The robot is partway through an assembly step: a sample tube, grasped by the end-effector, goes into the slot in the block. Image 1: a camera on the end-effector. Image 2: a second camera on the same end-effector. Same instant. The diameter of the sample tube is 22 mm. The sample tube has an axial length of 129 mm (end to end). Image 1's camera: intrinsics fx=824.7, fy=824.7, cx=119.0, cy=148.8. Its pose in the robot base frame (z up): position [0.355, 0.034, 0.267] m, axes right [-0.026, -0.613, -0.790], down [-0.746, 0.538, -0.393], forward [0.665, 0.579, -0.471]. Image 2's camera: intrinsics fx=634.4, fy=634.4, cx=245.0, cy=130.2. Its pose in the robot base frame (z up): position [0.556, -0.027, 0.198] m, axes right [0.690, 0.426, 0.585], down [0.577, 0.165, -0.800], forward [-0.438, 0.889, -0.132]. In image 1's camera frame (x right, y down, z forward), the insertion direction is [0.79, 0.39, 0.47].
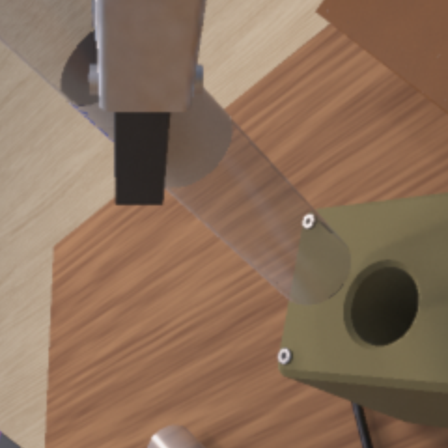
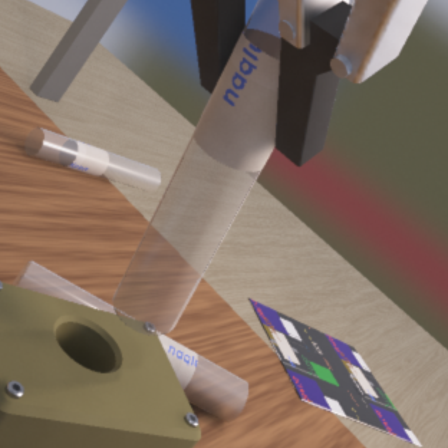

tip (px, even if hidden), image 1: x=314, y=268
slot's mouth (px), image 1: x=380, y=304
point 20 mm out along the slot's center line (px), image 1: x=331, y=280
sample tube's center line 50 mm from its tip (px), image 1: x=221, y=177
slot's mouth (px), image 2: x=88, y=343
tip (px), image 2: x=144, y=311
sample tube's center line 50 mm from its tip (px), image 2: x=208, y=188
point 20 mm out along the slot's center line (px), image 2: x=123, y=295
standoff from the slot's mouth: 19 mm
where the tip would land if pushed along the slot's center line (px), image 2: x=110, y=356
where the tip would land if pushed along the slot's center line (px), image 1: x=360, y=291
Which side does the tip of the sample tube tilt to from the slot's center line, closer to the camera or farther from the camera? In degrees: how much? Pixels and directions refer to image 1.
farther, 12°
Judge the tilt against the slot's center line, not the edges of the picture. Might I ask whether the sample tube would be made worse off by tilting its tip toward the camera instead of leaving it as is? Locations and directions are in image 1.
No
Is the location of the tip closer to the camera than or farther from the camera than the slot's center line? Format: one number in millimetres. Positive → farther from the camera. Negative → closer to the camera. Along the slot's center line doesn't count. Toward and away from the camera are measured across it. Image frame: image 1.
8
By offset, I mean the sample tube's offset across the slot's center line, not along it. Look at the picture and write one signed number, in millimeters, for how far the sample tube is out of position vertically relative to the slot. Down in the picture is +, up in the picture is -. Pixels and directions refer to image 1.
-1 mm
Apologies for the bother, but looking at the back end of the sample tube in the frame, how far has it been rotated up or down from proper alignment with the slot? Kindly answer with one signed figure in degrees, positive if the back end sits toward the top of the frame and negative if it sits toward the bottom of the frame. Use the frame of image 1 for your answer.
+12°
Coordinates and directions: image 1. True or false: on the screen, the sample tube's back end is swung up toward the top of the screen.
True
